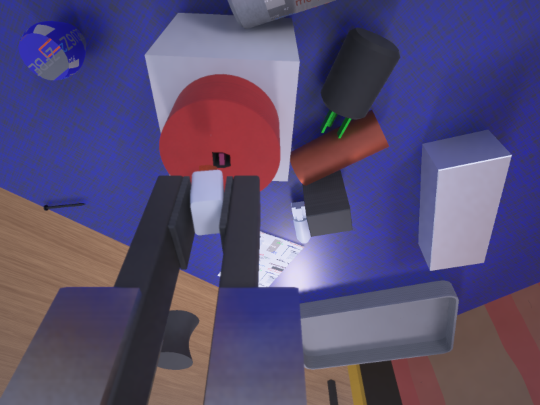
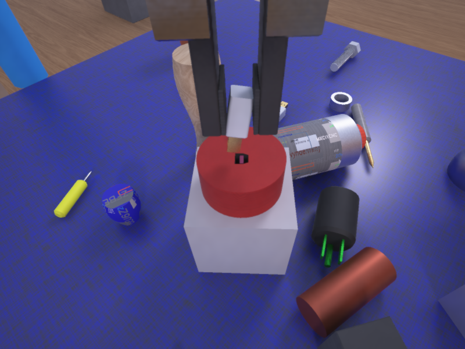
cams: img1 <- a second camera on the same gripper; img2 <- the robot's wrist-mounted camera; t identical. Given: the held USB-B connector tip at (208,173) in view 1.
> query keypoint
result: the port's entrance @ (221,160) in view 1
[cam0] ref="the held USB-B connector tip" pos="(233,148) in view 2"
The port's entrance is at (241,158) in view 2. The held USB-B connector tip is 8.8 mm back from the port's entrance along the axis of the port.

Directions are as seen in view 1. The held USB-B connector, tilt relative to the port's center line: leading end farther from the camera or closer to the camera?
Farther

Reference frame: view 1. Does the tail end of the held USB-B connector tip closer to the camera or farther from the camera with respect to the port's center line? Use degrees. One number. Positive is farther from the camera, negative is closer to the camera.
-12

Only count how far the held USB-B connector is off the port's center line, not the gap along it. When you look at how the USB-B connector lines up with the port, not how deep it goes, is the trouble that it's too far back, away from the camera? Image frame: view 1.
Yes

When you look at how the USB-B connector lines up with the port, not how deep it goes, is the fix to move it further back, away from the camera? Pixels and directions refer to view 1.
No

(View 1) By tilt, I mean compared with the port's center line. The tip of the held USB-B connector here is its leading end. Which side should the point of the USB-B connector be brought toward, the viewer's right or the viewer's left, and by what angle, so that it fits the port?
The viewer's right, 6°

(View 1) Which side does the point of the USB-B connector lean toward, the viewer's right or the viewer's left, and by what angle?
The viewer's left, 6°

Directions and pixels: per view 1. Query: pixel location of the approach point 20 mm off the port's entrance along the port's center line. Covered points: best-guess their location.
(216,188)

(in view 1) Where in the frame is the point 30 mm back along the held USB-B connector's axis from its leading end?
(209,211)

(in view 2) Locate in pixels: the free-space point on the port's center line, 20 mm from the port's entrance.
(241,133)

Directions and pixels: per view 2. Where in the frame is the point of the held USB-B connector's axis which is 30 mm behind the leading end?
(240,99)

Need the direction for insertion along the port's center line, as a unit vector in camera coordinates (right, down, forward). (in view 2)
[0.03, 0.64, 0.77]

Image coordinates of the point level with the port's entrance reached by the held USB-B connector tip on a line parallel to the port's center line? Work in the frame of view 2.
(233,159)

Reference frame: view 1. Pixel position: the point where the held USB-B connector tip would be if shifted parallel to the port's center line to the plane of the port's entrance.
(211,161)
